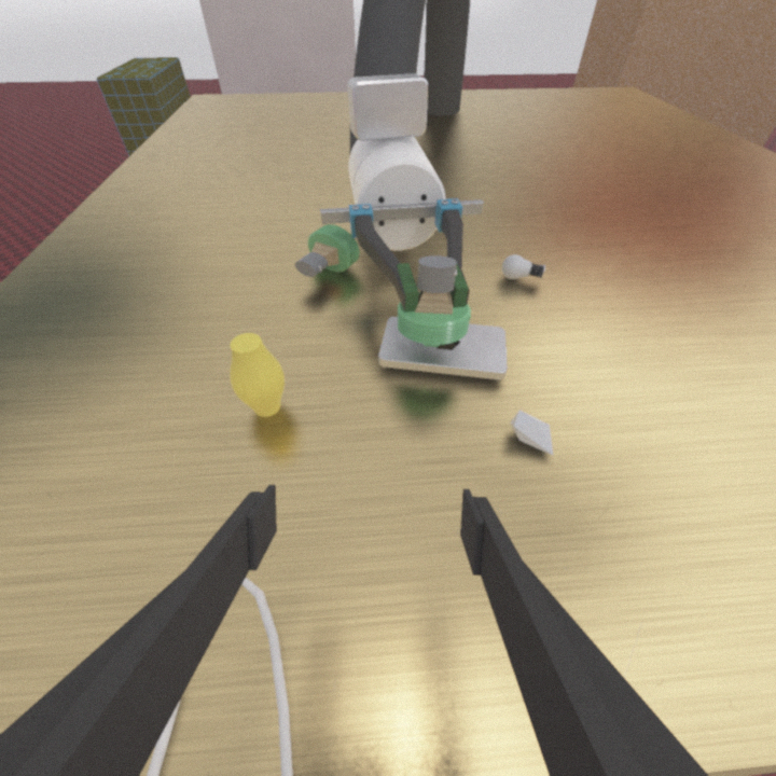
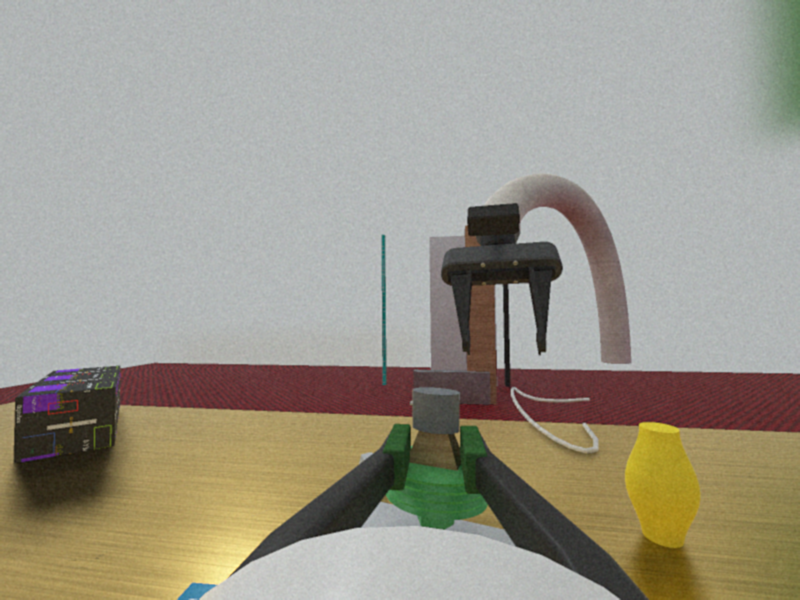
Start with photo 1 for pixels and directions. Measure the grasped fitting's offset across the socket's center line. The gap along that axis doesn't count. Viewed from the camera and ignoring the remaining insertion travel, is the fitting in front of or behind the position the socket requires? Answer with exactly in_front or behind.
in_front
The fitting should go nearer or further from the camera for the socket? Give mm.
Further, 8 mm.
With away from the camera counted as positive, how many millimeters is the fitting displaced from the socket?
-8 mm
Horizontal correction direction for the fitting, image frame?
right
